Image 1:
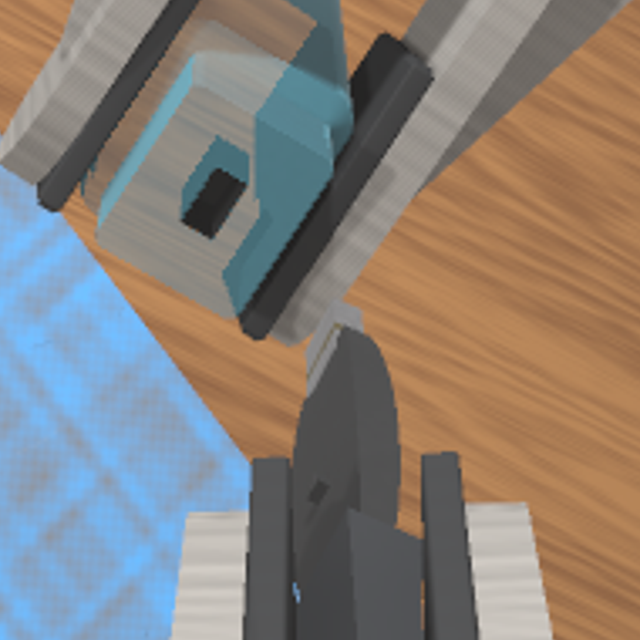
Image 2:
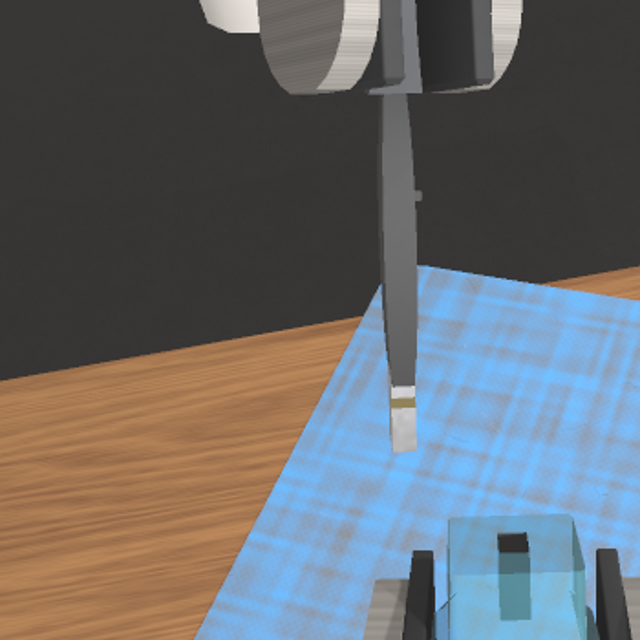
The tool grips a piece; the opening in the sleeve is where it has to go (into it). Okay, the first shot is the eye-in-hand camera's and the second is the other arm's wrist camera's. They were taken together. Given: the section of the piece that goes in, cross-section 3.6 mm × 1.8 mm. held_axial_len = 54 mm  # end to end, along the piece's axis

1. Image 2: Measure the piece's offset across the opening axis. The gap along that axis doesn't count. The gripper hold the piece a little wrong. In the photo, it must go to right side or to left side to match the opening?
Right side

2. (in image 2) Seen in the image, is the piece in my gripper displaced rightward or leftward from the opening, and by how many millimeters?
Leftward, 8.1 mm

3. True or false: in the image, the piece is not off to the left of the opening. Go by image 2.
False
